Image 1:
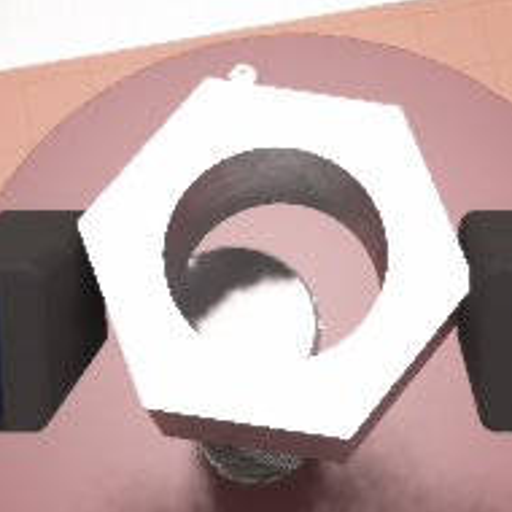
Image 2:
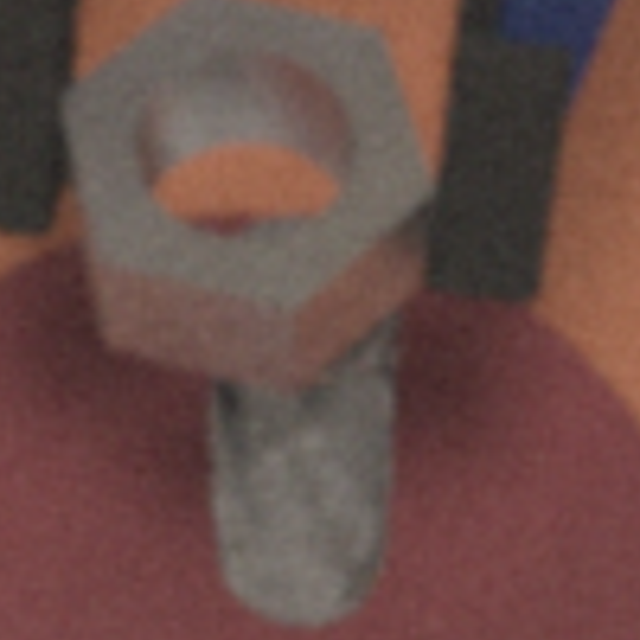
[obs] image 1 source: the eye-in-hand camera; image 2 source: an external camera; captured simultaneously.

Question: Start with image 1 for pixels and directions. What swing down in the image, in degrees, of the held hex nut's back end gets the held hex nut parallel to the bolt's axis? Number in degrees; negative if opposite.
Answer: -0.3
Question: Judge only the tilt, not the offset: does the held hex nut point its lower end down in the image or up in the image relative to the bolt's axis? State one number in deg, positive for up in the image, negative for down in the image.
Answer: +0.3
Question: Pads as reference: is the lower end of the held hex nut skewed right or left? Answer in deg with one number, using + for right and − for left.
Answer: -1.8
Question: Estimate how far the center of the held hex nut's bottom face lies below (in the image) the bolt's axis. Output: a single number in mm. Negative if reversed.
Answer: -0.1
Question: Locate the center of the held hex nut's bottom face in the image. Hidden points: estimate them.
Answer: (280, 298)
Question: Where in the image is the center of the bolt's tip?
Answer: (232, 325)
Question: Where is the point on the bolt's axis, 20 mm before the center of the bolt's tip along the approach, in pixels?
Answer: (221, 276)
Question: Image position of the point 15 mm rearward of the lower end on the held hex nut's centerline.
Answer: (276, 258)
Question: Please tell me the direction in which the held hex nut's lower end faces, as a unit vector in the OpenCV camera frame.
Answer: [-0.03, 0.25, 0.97]
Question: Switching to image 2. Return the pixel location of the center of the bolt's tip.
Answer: (302, 293)
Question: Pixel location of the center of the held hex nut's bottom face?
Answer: (246, 232)
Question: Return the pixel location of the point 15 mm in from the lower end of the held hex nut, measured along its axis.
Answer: (244, 153)
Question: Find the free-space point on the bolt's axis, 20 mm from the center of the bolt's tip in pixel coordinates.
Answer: (303, 192)
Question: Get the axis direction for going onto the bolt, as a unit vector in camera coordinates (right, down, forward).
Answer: [0.06, 0.59, 0.80]
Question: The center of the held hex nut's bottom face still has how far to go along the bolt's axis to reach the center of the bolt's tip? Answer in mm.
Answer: 11.2 mm
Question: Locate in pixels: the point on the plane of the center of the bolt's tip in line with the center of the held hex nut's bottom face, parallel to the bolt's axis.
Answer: (248, 287)
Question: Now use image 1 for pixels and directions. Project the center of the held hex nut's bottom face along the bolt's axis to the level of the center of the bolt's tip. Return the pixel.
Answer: (282, 324)
